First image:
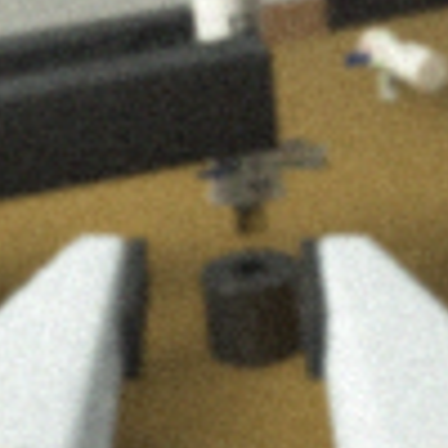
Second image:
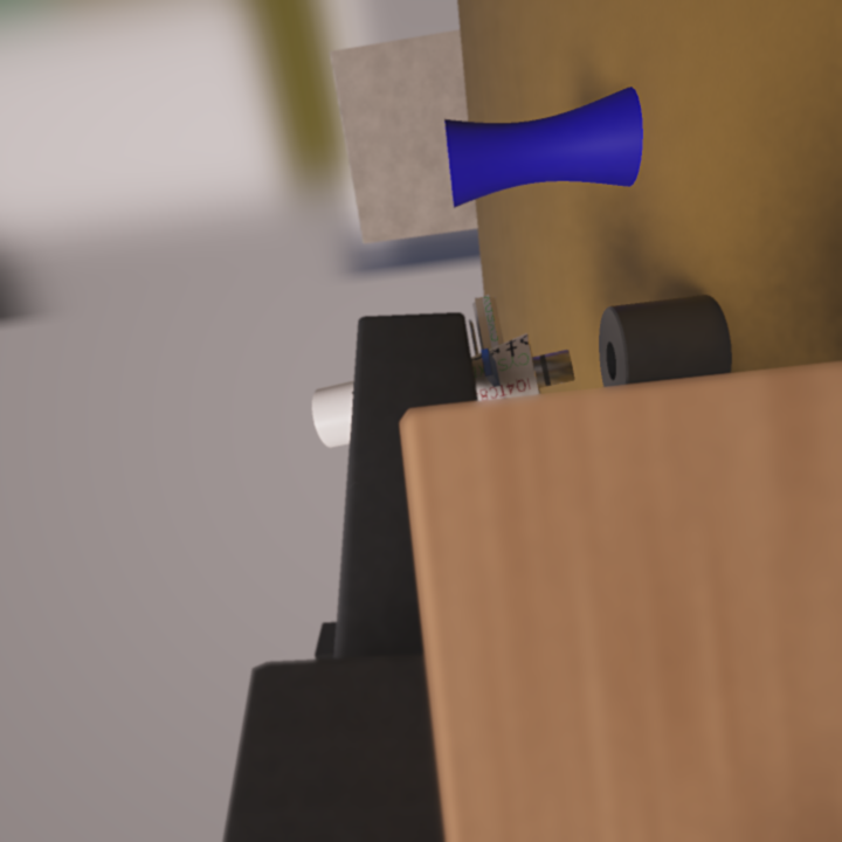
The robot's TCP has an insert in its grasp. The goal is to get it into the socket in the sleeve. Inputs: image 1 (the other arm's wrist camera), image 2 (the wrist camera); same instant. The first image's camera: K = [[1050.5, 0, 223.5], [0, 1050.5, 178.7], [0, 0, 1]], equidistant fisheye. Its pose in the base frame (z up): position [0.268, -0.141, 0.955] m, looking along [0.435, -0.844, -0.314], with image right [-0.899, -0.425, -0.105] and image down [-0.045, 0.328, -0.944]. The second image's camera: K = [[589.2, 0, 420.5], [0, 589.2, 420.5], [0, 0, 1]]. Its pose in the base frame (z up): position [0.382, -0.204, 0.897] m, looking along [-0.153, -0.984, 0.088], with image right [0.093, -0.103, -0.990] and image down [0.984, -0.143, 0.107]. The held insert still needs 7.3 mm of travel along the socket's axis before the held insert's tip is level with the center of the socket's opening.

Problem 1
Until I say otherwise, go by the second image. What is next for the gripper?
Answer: Swing the insert's back end 6° toward the top of the picture and 8° to the near side, pivoting on its tip. Move the insert 2 mm to the near side. Then push it straight in.
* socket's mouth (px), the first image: (249, 267)
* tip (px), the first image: (251, 231)
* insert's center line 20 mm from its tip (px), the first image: (242, 135)
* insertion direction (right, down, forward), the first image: [0.10, 0.94, 0.31]
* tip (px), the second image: (571, 364)
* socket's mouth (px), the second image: (611, 361)
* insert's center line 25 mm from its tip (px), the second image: (450, 390)
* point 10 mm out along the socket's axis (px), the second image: (559, 367)
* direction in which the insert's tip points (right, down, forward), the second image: [0.95, -0.20, -0.22]
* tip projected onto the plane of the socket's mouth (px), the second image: (609, 360)
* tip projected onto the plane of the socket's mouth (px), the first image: (255, 264)
